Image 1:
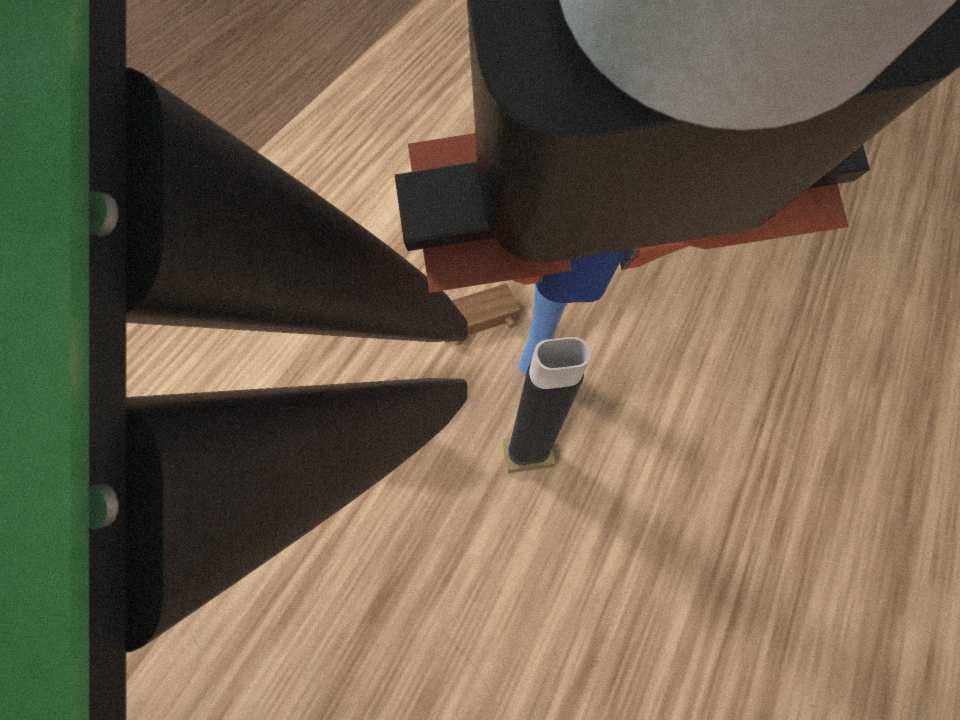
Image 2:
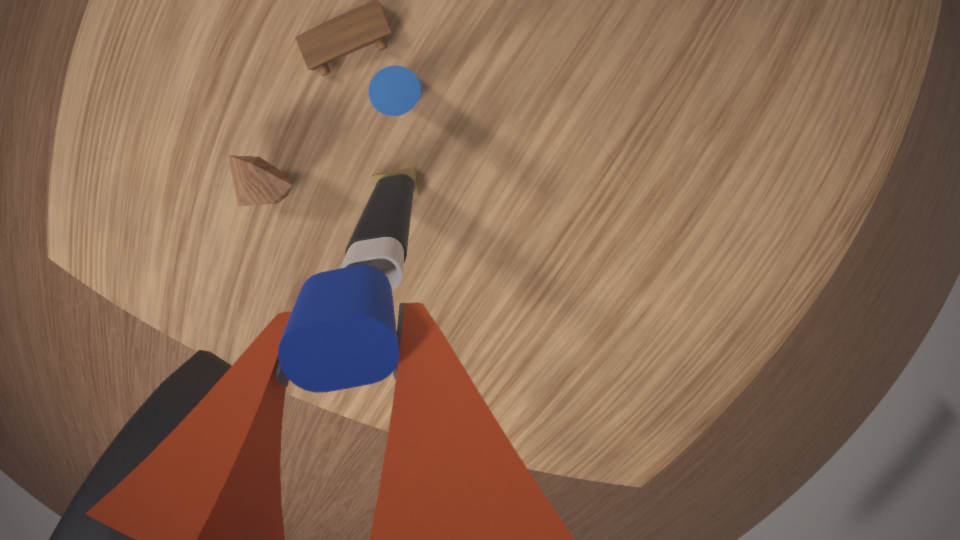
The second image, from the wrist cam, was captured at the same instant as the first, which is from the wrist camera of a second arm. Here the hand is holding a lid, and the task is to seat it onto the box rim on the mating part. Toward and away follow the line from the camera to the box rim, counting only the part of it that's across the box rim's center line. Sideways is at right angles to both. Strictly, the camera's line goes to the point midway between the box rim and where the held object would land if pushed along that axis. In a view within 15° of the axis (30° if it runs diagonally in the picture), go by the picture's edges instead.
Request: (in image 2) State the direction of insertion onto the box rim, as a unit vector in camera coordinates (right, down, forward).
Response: [-0.13, -0.45, 0.88]
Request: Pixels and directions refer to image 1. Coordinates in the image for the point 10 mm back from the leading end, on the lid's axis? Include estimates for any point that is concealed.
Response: (578, 264)
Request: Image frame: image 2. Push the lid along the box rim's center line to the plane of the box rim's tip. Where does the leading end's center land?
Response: (362, 249)
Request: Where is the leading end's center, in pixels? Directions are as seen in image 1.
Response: (569, 284)
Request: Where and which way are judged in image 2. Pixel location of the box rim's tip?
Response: (370, 276)
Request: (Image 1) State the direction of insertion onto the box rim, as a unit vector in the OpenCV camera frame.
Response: [-0.03, 0.47, 0.88]
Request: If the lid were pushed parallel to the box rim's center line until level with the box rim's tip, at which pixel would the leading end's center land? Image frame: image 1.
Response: (556, 330)
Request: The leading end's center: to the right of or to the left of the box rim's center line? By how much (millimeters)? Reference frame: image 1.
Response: Left, 4.9 mm
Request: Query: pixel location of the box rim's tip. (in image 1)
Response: (562, 353)
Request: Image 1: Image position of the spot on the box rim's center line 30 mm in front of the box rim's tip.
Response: (577, 310)
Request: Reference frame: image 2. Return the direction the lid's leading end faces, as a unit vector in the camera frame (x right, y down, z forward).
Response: [-0.25, -0.35, 0.90]
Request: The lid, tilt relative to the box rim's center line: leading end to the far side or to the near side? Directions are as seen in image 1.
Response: Near side
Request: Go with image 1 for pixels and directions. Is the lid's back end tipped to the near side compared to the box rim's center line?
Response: No
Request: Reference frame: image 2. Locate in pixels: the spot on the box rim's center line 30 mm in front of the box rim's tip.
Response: (357, 327)
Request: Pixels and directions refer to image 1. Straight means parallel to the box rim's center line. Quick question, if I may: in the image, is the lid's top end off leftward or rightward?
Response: It is off 4° rightward.
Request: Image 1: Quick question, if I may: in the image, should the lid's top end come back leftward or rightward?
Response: It should come back 4° leftward.
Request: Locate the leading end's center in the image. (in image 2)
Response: (346, 296)
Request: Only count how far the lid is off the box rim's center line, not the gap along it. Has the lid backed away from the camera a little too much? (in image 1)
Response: Yes
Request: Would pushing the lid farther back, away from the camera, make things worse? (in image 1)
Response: Yes
